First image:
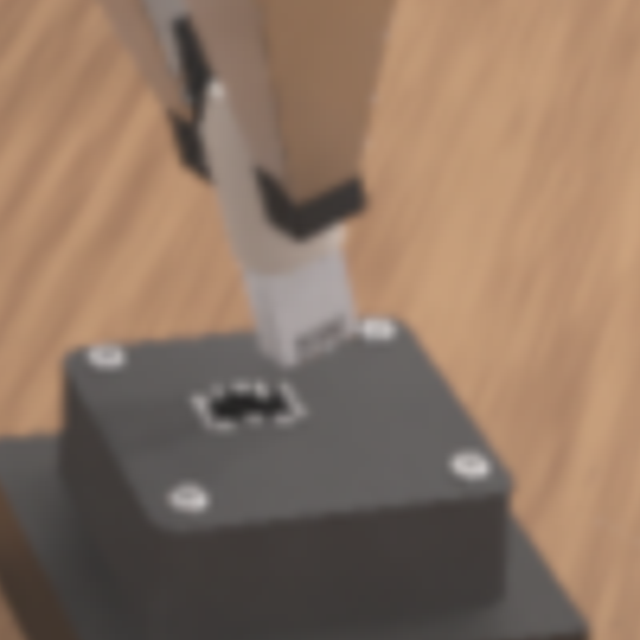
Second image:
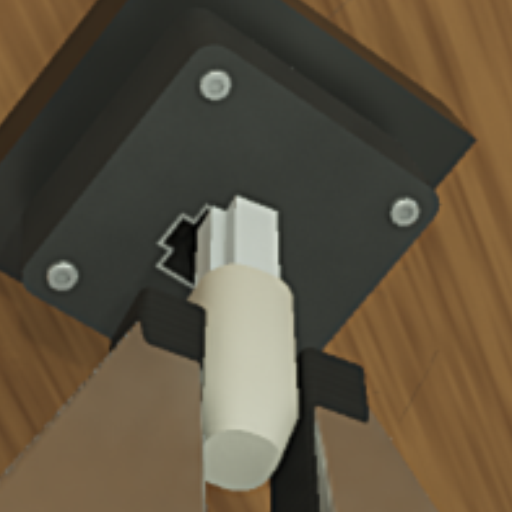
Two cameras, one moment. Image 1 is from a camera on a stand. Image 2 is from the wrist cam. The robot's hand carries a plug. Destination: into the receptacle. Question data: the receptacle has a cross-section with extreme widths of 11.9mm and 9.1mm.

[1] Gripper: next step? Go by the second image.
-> Swing the plug's rear end 13 degrees to the right and 7 degrees nearer to the camera, pivoting on its tip. Roll it 14 degrees clockwise, as seen from its rear end. Shift the plug 6.3 mm to the left and 5.9 mm further from the camera. Then push it straight in.
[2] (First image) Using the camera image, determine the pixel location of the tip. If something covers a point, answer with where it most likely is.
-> (310, 342)
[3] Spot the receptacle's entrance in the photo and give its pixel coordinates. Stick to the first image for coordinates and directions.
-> (248, 407)
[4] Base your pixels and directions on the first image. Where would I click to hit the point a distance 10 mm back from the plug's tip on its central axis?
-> (295, 278)
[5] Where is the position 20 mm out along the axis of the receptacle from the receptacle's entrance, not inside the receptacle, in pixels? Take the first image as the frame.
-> (256, 275)
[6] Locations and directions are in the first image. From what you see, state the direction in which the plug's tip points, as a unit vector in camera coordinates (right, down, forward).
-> [0.14, 0.84, 0.53]
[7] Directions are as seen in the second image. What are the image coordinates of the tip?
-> (239, 230)
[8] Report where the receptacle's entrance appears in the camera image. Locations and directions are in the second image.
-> (201, 247)
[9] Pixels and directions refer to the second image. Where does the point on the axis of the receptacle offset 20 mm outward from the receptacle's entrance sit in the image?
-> (222, 322)
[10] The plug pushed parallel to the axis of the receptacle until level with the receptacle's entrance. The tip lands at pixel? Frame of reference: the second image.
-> (229, 202)
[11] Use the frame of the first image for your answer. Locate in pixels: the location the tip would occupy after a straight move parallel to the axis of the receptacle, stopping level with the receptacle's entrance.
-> (307, 397)
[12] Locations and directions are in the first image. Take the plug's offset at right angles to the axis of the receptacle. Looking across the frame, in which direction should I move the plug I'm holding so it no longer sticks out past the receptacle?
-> To the left.
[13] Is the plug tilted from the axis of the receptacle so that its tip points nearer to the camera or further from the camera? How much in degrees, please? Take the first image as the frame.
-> 3 degrees further
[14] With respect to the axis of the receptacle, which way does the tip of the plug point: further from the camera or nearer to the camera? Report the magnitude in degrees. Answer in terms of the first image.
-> 3 degrees further
